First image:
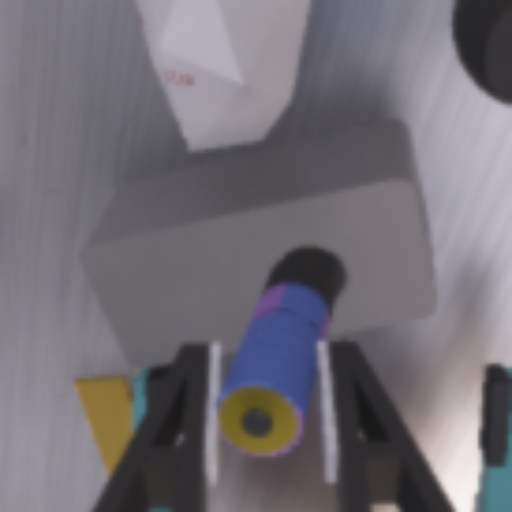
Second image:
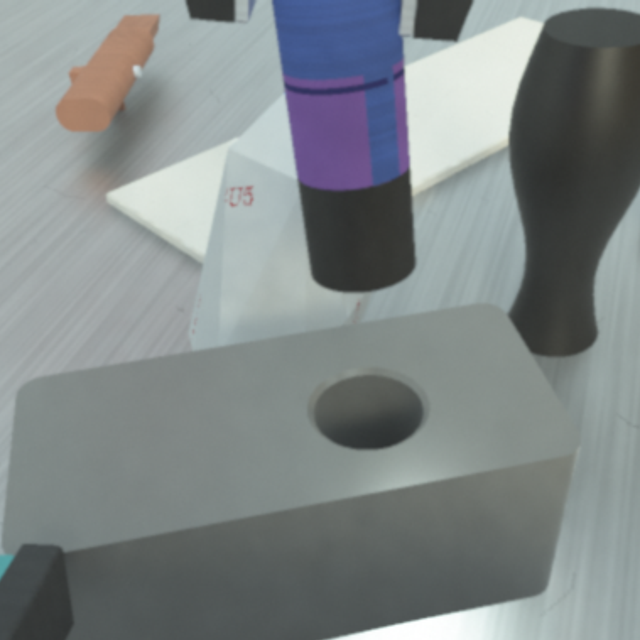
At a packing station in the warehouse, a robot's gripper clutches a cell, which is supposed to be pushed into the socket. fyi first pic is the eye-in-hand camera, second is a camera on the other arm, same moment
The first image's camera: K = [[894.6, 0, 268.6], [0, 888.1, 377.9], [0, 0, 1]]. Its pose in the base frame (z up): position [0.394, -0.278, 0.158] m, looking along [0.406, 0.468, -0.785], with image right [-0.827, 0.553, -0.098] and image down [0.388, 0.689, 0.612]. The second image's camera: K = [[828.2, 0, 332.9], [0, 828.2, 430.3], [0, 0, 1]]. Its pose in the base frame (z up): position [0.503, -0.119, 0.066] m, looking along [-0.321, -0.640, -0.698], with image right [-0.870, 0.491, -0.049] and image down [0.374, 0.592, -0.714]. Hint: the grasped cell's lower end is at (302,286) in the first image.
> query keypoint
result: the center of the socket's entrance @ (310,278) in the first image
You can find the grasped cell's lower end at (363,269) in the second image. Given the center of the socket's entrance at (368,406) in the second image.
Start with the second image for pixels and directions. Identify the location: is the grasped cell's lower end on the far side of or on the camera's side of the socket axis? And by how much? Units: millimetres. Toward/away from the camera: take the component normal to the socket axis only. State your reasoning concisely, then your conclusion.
The second image: tip at (363,269), socket at (368,406)
The first image: tip at (302,286), socket at (310,278)
Let g be the gap along the axis, d the offset away from the second image's camera, and s the offset to the right in the second image
s ≈ -0.1 mm
In the second image it looks 18.5 mm out along the axis: 0.73 g + 0.68 d = 18.5
In the first image it looks 1.7 mm out along the axis: 0.52 g - 0.84 d - 0.12 s = 1.7
Solving: g = 17.3 mm, d = 8.7 mm
=> Far side, 8.7 mm
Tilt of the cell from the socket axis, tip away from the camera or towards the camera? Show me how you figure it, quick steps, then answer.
Tip at (363,269)
30 mm back along its center line: (339,29)
If it were straight, that would be at (357,37)
The difference has a component of 11.6 px away from the camera
At about 3.19 px/mm, that's 11.6 / 3.19 = 3.6 mm
Its tail end leans asin(3.6 / 30) = 7° that way, so its tip points towards the camera
=> Towards
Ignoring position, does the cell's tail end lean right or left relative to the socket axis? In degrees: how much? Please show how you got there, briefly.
Tip at (363,269)
30 mm back along its center line: (339,29)
If it were straight, that would be at (357,37)
The difference has a component of 17.8 px left
At about 8.95 px/mm, that's 17.8 / 8.95 = 2.0 mm
Its tail end leans asin(2.0 / 30) = 4° that way, so its tip points right
=> Left, 4 degrees
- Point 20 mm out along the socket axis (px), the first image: (304,329)
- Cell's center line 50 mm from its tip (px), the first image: (257,421)
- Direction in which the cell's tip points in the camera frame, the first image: [0.17, -0.51, 0.84]
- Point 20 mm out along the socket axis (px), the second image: (365,289)
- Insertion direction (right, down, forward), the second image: [0.05, 0.71, 0.70]
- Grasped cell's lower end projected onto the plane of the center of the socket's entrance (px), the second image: (366,367)
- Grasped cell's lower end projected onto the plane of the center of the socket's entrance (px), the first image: (308,244)
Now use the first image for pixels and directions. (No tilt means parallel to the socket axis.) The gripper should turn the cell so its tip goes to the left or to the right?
So the tip goes to the left.
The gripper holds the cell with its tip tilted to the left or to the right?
The tip is tilted to the right.
